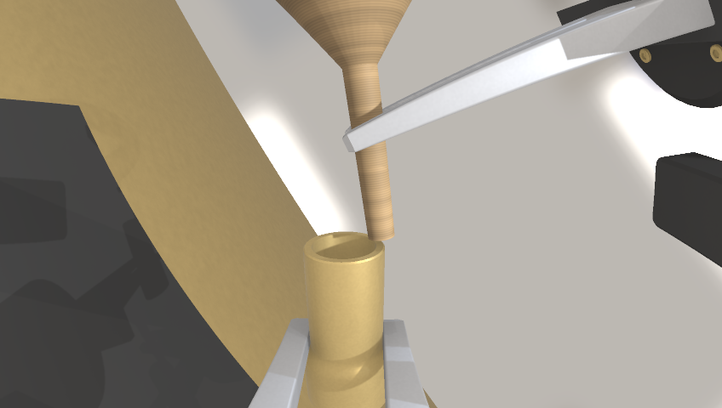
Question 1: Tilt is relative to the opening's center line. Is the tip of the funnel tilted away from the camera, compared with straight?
No
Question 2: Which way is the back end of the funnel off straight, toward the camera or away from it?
Away from the camera, by 2.4°.
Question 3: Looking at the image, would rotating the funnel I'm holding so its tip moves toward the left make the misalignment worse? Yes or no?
No
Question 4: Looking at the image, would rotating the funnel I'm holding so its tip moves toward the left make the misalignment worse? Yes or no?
No
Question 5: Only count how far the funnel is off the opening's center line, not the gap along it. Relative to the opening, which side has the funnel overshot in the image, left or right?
Right
